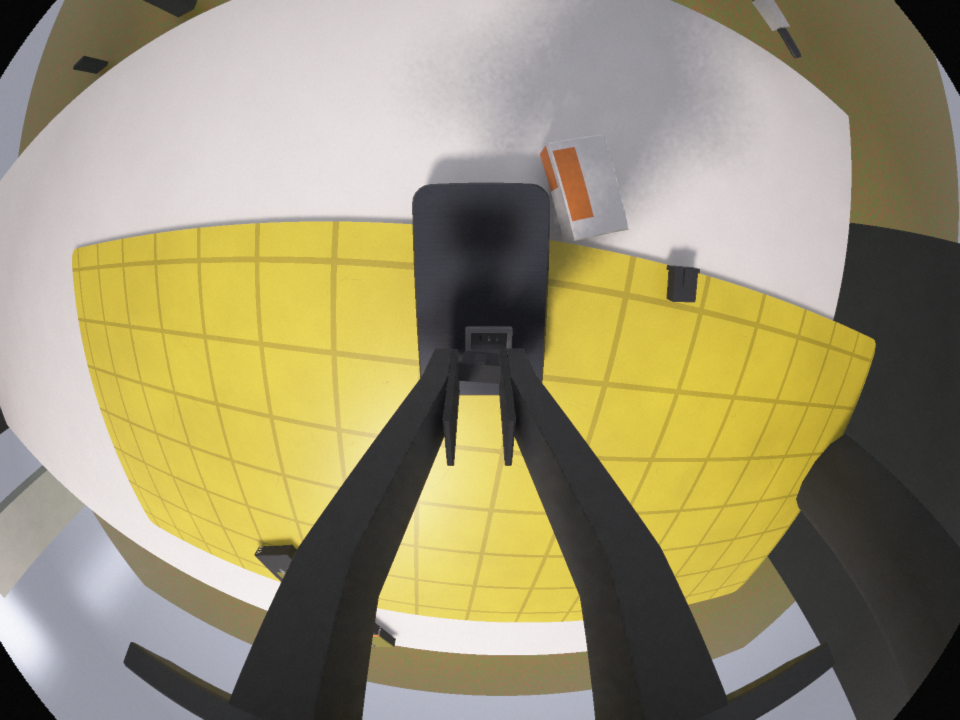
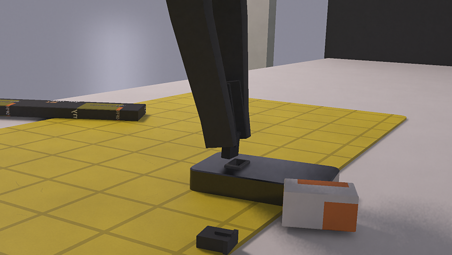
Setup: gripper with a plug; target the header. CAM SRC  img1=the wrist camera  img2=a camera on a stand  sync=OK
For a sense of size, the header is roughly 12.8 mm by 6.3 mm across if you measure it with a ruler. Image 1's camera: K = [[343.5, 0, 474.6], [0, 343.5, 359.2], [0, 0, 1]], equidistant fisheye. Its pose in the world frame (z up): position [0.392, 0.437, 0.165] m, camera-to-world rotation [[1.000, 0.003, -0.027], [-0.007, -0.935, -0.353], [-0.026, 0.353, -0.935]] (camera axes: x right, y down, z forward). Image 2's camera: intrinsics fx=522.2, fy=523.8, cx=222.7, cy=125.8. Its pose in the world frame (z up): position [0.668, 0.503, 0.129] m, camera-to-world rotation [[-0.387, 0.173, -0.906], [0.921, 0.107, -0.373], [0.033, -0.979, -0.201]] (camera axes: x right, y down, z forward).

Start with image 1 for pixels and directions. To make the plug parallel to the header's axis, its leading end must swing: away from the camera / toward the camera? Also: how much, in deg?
Toward, 2.1°
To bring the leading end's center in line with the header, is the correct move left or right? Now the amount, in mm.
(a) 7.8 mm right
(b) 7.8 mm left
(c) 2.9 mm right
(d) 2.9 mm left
c
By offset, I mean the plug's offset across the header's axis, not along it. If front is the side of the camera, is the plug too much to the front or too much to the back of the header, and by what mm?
Too much to the back, 6.0 mm.
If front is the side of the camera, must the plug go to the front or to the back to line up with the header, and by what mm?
To the front, 6.0 mm.
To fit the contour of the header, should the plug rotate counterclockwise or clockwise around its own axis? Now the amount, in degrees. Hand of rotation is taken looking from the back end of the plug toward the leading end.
Counterclockwise, 4.0°
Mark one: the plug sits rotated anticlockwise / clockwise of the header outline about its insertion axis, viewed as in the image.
clockwise
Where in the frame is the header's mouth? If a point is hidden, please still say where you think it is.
(488, 341)
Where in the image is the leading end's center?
(480, 359)
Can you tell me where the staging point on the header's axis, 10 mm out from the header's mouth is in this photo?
(489, 350)
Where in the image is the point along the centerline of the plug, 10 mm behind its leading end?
(479, 368)
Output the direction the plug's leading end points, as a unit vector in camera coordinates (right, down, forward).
[0.05, -0.32, 0.95]
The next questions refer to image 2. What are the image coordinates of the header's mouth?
(237, 162)
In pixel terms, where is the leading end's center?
(229, 156)
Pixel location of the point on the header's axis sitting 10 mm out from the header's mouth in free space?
(238, 145)
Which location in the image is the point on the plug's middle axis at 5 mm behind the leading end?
(230, 148)
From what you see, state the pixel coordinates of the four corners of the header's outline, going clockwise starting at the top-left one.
(228, 164), (236, 159), (246, 160), (238, 165)
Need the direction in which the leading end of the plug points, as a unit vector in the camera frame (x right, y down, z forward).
[-0.07, 0.98, 0.19]
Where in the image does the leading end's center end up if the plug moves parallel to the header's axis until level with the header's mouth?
(229, 160)
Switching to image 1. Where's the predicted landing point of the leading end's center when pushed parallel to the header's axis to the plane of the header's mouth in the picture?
(480, 357)
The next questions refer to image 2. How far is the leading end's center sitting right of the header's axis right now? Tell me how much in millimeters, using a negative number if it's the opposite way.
-4.6
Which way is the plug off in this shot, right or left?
It's off to the left.
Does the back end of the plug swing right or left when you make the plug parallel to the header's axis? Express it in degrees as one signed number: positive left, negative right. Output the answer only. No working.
2.4
